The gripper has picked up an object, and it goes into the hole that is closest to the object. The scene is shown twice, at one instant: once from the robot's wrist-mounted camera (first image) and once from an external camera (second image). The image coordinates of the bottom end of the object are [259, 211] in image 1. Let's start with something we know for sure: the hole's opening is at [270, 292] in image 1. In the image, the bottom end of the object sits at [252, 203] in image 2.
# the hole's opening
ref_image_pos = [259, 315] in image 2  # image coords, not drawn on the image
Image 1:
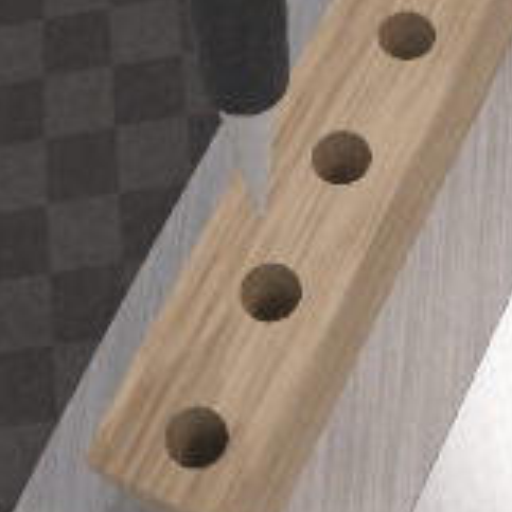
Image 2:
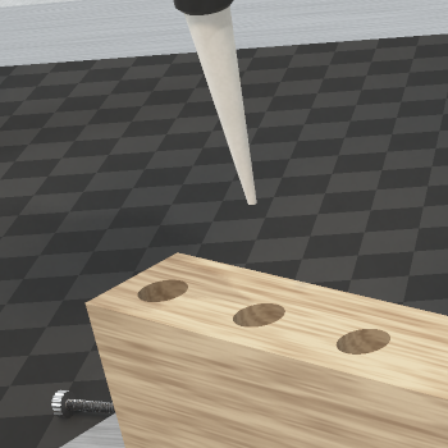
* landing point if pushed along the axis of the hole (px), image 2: [275, 317]
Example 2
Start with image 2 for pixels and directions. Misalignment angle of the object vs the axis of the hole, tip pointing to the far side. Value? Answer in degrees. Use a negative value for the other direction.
4
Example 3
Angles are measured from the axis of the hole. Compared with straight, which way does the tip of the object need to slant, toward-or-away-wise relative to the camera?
Toward the camera
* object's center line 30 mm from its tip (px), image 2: [219, 63]
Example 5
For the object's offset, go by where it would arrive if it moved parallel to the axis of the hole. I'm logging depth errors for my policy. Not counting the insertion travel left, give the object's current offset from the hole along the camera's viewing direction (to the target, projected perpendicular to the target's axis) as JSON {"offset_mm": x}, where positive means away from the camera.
{"offset_mm": -2.4}
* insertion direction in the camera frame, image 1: [0.01, 0.28, 0.96]
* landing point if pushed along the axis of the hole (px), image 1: [276, 270]
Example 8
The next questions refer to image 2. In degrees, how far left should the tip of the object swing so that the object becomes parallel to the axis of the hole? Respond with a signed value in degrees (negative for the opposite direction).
1
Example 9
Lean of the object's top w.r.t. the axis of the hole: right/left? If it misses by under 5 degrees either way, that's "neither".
neither
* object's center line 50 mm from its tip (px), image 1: [241, 45]
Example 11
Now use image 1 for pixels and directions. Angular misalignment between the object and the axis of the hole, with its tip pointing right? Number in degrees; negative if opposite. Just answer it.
-4
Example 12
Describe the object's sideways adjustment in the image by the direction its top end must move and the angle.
Left, 4°
